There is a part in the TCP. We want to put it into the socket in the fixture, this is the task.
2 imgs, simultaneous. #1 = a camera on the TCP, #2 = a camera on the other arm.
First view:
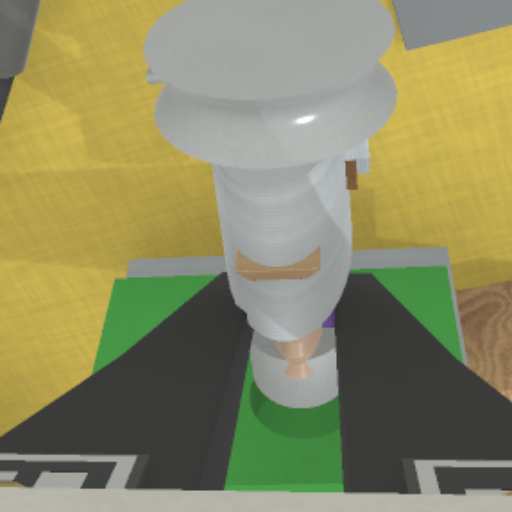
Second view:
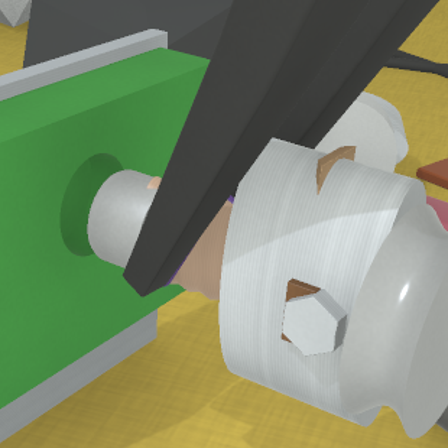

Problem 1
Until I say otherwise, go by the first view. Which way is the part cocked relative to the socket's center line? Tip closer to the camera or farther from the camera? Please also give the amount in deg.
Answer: 0°
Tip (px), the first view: (302, 370)
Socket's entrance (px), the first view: (305, 392)
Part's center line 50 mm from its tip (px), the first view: (278, 131)
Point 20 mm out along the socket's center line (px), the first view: (296, 307)
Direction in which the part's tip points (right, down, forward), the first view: [0.10, 0.87, 0.48]
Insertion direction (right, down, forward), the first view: [0.10, 0.87, 0.49]
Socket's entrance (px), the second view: (94, 205)
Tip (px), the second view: (115, 214)
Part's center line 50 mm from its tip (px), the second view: (358, 299)
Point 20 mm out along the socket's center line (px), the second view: (182, 235)
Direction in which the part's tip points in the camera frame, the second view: [-0.84, -0.35, 0.42]
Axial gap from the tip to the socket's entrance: 5.0 mm
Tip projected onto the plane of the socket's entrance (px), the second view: (94, 207)
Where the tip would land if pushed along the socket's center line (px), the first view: (304, 390)
